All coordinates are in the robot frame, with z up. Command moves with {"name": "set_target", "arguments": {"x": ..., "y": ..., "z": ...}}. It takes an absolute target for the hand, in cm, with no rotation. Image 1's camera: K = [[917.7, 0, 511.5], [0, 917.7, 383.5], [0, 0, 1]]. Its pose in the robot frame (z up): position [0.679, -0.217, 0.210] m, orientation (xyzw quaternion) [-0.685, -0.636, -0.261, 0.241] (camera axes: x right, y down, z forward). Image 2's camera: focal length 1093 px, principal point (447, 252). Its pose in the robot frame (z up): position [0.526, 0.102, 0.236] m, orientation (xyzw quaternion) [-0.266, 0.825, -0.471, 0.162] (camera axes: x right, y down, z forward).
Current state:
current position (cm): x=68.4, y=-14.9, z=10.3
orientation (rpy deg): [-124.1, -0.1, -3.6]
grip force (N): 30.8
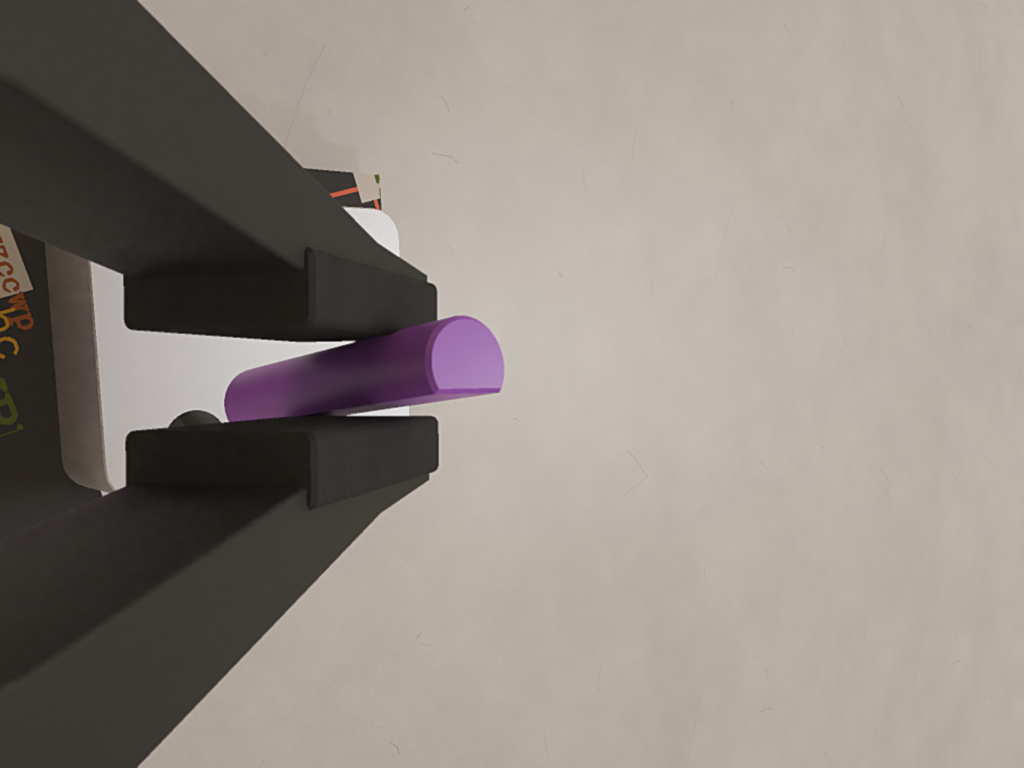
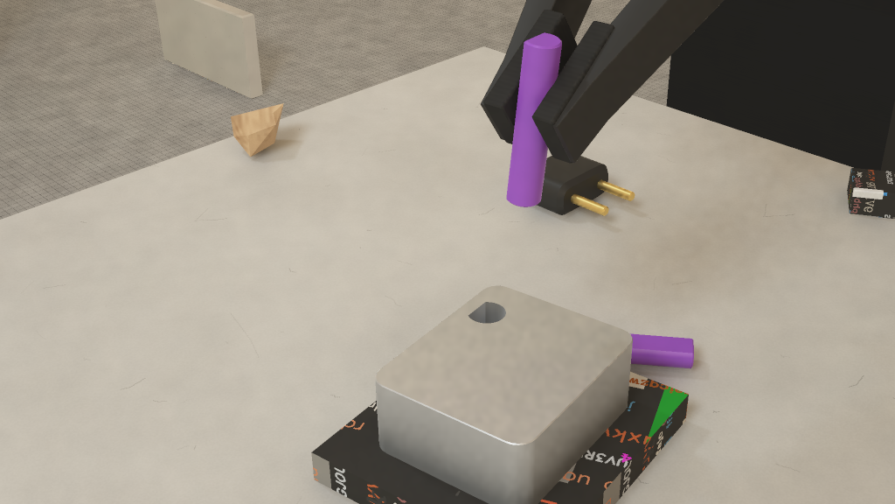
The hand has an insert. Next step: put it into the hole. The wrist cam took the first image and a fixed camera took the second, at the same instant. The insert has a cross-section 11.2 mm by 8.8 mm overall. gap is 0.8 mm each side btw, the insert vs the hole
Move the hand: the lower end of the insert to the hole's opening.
{"name": "set_target", "arguments": {"x": 69.3, "y": -14.2, "z": 6.1}}
